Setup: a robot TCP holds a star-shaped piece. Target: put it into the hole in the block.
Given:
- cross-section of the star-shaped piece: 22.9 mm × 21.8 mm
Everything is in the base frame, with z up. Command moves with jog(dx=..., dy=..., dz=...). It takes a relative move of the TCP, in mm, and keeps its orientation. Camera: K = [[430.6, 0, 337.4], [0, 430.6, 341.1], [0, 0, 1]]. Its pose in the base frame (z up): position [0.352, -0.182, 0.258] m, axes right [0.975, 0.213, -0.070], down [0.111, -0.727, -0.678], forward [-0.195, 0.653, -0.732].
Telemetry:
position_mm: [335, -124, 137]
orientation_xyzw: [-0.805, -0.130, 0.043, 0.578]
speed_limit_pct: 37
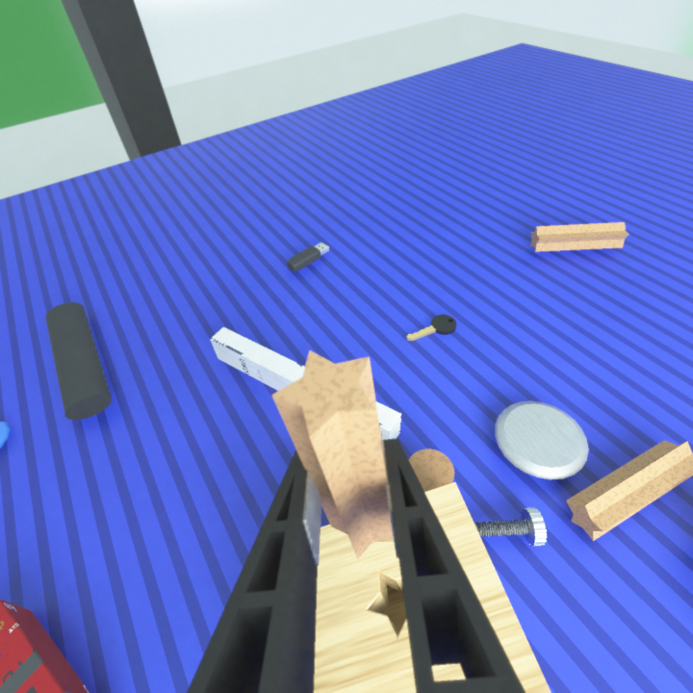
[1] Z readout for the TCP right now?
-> 137 mm
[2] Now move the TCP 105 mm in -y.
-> jog(dx=0, dy=-105, dz=0)
